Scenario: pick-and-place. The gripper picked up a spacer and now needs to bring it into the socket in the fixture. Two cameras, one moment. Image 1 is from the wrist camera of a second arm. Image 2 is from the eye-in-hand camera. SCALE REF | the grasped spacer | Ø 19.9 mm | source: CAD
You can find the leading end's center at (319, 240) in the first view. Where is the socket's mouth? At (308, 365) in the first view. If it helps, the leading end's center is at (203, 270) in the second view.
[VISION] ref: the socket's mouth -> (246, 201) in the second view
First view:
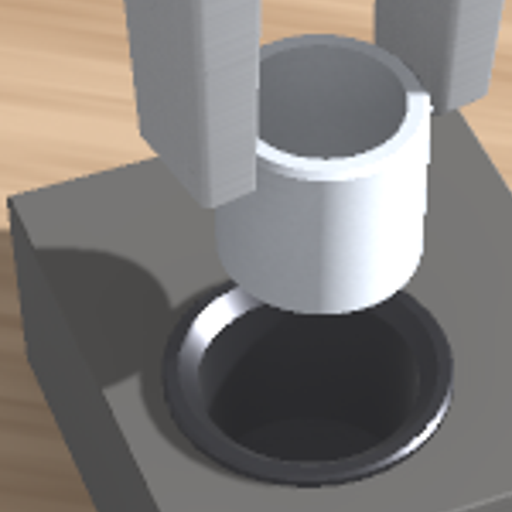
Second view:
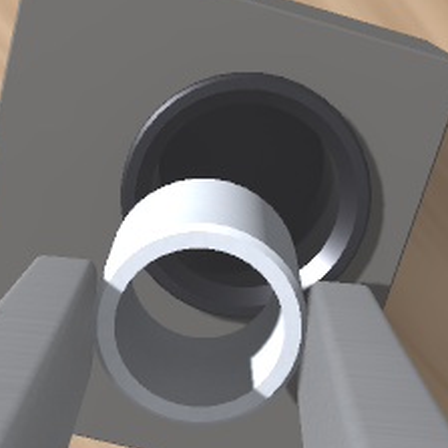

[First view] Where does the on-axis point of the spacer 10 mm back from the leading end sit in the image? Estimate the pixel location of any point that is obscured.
(321, 163)
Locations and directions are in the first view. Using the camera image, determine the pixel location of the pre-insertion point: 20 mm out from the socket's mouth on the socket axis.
(308, 220)
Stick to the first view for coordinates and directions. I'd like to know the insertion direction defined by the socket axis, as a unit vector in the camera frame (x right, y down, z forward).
[-0.04, 0.61, 0.79]
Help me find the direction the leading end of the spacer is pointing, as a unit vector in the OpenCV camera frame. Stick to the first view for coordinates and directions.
[-0.06, 0.62, 0.78]
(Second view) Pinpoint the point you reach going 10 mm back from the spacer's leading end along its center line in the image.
(201, 301)
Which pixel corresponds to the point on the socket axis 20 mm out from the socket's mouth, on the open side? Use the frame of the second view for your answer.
(253, 253)
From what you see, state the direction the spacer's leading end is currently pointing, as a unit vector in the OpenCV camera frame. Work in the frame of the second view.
[-0.01, -0.36, 0.93]
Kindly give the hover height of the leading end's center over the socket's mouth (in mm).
10.7
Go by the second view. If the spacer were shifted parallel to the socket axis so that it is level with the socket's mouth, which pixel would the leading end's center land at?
(204, 241)
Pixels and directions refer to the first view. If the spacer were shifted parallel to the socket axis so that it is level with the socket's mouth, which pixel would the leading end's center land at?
(318, 315)
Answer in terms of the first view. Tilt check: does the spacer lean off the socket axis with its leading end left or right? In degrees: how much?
1° left
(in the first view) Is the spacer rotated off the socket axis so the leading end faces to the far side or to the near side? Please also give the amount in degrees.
1° to the near side
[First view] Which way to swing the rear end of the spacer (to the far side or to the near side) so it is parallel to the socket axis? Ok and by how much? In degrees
1° to the near side
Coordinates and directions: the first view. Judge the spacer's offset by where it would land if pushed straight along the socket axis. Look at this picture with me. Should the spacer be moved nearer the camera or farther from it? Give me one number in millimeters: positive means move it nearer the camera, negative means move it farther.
+6.7 mm
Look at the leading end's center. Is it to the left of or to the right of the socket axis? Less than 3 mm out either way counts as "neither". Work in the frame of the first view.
neither
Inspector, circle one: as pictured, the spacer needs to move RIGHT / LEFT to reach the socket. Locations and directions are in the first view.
Left
